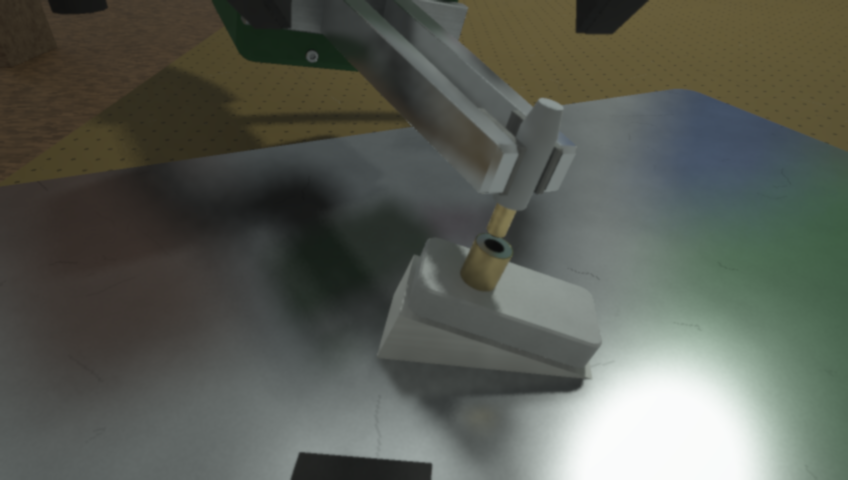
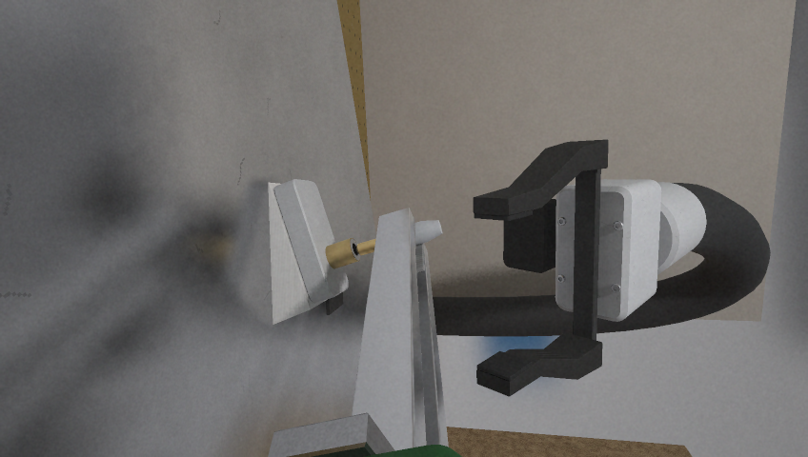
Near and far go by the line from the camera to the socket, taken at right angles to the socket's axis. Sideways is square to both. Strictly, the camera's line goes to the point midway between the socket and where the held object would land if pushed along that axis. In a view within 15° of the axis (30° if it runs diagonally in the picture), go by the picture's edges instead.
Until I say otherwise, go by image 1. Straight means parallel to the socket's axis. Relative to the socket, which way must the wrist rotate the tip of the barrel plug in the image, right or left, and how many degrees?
Left, 2 degrees
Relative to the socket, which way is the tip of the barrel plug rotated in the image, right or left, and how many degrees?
Right, 2 degrees
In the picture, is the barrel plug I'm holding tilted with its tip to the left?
No
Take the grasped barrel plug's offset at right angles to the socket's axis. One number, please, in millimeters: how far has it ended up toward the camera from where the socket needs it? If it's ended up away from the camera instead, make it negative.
-2.5 mm
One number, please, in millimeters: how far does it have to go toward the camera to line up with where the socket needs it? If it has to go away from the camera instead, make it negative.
+2.5 mm
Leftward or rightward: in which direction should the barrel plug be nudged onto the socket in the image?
Rightward
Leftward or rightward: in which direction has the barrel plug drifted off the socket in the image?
Leftward
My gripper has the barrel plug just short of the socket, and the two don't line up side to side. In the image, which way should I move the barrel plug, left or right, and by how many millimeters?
Right, 1.3 mm
